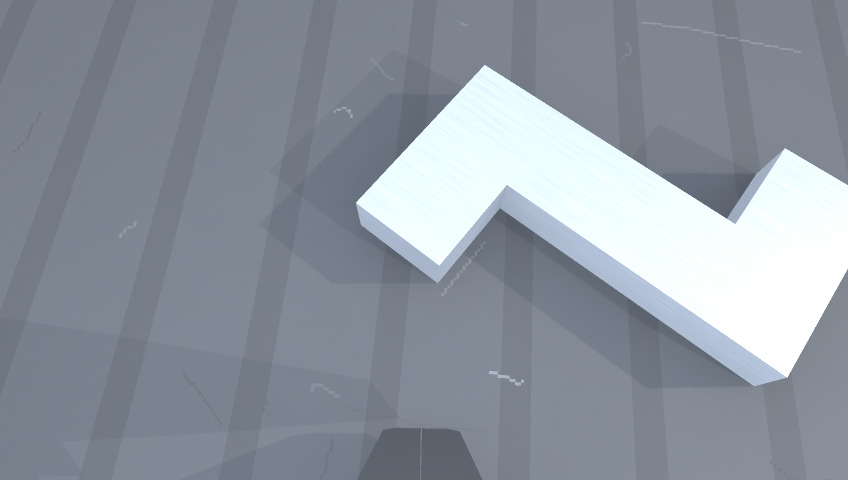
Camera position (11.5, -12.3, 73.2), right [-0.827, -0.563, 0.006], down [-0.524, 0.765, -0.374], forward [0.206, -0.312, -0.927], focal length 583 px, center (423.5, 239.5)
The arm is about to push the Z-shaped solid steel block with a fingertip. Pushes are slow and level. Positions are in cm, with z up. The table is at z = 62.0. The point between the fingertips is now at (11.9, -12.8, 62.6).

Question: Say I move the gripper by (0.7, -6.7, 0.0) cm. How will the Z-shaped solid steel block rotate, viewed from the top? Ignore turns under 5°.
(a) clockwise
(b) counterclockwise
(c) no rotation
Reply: a
